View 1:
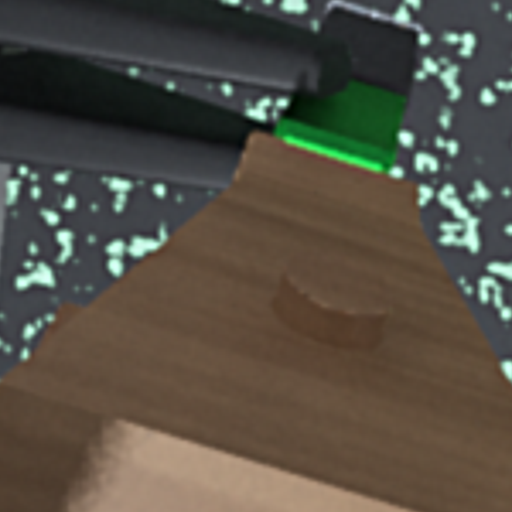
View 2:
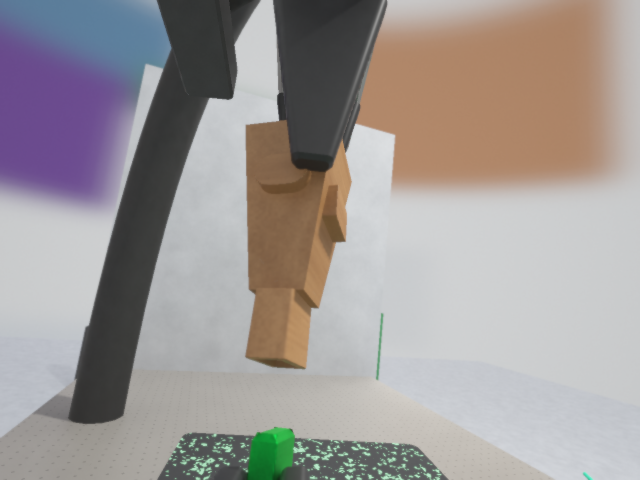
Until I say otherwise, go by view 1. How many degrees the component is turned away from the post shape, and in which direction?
2° clockwise
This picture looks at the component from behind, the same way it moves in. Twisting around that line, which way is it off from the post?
Clockwise.
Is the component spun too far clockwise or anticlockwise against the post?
clockwise
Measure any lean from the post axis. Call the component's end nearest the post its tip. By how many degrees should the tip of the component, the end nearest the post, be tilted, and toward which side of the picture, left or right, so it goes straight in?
3° to the right
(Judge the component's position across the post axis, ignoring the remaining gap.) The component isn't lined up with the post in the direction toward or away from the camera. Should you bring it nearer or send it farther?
Farther
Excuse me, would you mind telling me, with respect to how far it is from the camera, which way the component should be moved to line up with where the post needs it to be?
Farther from the camera
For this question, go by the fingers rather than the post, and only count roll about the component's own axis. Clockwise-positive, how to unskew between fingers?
-18°
